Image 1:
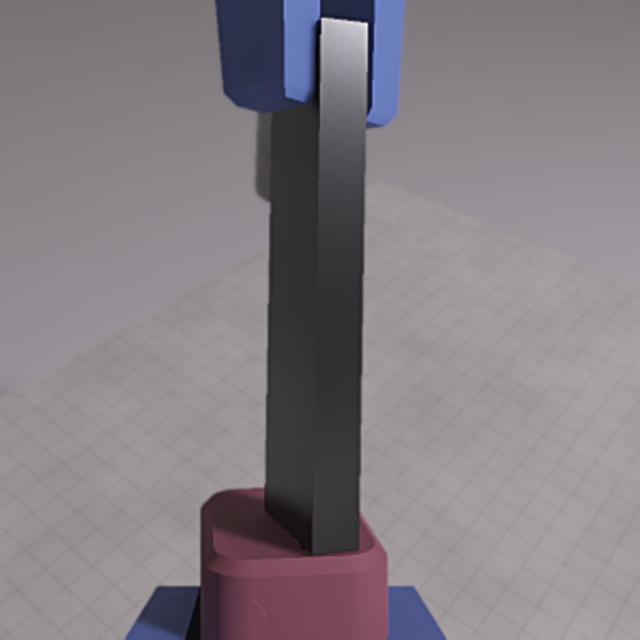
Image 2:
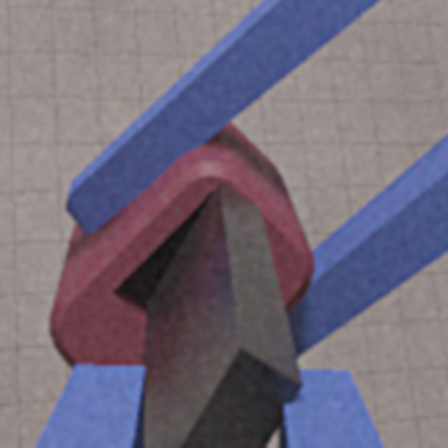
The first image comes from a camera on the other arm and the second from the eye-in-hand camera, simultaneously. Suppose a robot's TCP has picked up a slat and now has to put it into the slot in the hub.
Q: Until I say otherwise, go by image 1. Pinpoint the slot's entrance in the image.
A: [317, 524]

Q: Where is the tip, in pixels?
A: [308, 529]

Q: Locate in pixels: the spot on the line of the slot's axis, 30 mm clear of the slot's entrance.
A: [317, 318]

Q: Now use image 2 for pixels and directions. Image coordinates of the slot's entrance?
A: [180, 259]

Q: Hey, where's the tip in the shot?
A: [203, 253]

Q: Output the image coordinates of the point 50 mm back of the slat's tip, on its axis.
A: [211, 380]

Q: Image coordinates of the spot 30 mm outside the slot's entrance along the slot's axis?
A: [183, 330]

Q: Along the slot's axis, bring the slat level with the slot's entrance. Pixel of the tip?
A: [203, 253]

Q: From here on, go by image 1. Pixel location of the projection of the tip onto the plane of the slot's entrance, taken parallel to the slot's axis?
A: [308, 531]

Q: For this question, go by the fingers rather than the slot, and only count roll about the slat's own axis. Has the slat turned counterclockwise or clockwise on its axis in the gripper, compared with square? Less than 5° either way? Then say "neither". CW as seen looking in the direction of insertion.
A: Clockwise

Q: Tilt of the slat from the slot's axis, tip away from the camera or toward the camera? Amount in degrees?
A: Toward, 0.2°

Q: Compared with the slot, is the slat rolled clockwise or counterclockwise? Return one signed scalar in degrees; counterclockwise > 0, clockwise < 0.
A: 13.8

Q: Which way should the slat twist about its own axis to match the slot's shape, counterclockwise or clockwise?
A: Clockwise

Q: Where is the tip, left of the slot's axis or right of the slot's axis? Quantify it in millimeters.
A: Left, 1.3 mm

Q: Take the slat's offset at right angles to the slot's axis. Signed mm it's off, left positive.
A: 1.3 mm

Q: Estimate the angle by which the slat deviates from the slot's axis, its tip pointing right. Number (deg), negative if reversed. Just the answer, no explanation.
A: -1.1

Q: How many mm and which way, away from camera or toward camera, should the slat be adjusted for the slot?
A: 3.1 mm away from the camera.
